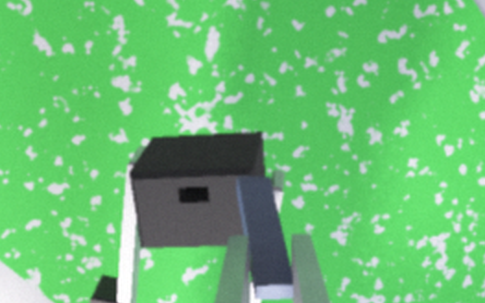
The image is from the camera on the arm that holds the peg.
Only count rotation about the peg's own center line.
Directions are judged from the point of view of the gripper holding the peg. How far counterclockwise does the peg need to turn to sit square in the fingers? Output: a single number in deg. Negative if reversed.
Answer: 8
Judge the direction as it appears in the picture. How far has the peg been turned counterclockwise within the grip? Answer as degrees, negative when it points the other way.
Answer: -8
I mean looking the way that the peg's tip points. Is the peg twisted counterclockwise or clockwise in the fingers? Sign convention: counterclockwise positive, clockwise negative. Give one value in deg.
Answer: -8
